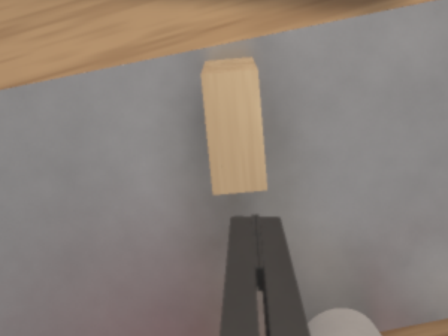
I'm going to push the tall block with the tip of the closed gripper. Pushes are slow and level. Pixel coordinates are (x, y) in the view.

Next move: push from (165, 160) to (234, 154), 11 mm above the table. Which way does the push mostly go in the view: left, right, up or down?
right

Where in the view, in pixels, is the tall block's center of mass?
(233, 120)

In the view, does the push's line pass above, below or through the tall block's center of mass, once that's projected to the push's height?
Below it

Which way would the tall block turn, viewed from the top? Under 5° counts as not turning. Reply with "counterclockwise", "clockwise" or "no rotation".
counterclockwise
